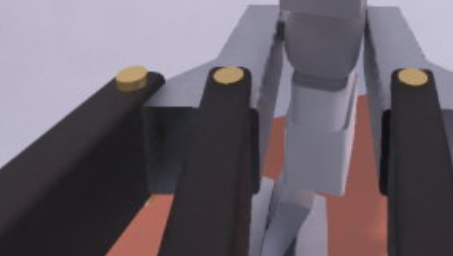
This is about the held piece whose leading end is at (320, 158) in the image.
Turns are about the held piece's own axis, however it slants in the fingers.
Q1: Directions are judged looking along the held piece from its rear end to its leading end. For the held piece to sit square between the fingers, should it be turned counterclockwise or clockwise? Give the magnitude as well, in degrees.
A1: 10 degrees counterclockwise
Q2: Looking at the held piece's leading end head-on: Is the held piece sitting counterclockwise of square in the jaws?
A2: yes
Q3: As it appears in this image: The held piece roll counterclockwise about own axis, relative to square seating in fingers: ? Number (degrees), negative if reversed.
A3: -10
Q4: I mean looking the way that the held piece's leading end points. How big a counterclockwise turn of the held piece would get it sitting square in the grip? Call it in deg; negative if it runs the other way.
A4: 10
